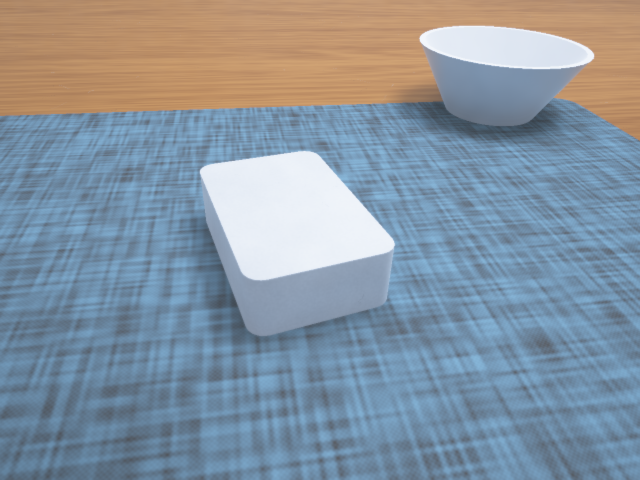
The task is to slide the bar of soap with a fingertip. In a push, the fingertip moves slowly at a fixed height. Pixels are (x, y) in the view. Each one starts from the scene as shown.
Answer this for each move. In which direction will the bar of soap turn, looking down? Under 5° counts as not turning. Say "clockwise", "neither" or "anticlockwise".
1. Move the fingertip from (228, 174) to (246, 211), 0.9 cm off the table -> anticlockwise
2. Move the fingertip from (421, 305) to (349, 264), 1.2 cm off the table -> neither
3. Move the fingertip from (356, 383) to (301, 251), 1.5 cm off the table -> neither
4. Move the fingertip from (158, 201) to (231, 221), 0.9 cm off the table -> clockwise
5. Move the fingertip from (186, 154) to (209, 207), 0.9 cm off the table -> anticlockwise
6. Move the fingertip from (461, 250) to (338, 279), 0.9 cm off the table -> clockwise
